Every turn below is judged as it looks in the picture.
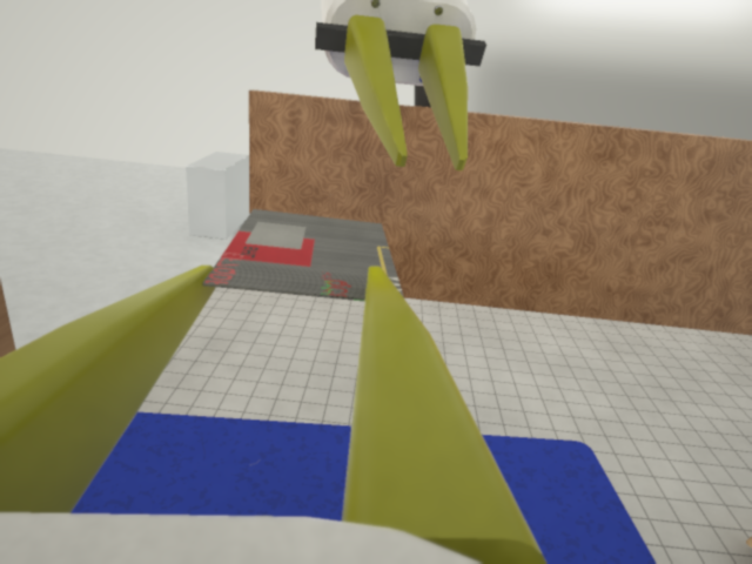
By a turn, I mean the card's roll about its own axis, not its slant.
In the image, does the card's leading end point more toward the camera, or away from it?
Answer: away
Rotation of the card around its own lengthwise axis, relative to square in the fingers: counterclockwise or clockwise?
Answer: clockwise
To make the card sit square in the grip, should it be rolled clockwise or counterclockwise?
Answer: counterclockwise
